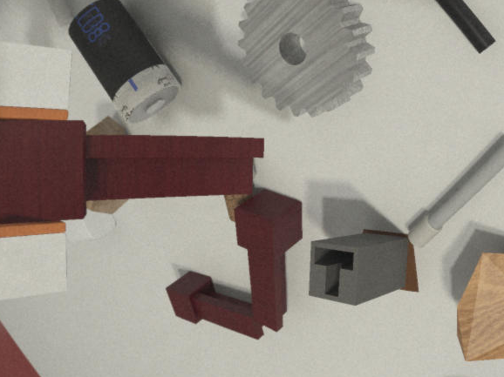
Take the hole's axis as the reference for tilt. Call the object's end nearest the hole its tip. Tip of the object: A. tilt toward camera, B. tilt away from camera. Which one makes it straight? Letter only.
B
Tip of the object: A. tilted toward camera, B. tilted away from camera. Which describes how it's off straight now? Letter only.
A
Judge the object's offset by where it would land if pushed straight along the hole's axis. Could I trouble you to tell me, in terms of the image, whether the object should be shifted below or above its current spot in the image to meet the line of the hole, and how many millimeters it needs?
Below, 37.1 mm
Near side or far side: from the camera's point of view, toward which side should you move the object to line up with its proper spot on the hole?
Far side
